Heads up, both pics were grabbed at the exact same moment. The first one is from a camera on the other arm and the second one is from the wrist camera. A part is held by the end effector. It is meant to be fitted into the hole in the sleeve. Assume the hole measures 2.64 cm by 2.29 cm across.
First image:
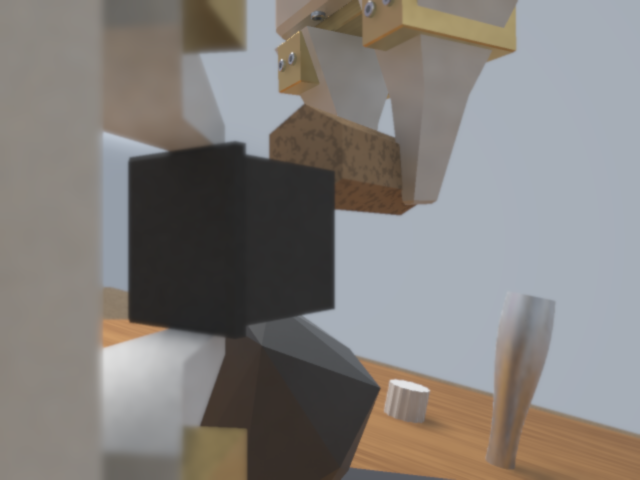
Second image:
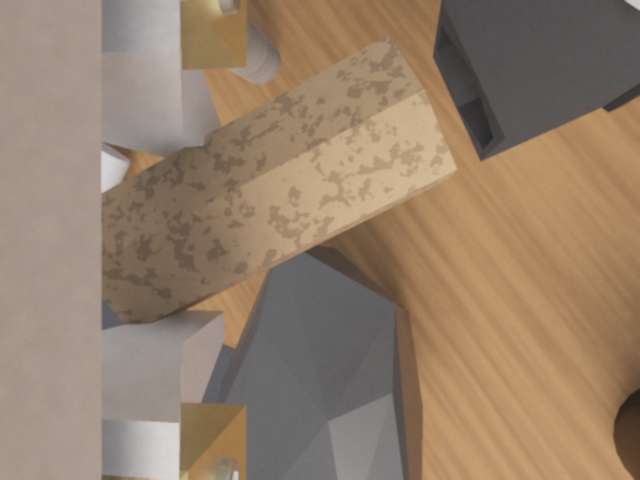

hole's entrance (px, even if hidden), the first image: (288, 239)
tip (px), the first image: (304, 155)
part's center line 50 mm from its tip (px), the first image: (391, 175)
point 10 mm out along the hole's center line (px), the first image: (314, 239)
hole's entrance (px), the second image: (463, 91)
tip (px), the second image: (421, 111)
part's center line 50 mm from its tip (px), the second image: (157, 249)
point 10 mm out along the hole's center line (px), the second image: (416, 113)
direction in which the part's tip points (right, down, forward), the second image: [0.89, -0.44, -0.15]
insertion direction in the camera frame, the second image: [0.90, -0.40, -0.15]
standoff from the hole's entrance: 11.4 mm
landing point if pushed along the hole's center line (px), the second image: (489, 79)
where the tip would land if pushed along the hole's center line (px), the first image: (274, 148)
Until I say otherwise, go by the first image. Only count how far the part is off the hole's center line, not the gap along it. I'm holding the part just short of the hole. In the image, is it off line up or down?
up
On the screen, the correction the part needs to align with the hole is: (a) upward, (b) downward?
(b) downward
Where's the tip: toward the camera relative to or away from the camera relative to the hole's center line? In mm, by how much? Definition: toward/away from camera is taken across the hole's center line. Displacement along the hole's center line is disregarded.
away, 7.0 mm
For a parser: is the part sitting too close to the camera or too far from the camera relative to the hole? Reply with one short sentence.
It is too far from the camera.
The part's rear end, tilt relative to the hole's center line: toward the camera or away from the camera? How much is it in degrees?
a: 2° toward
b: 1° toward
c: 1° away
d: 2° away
d
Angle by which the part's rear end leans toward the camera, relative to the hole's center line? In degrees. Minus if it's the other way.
-2
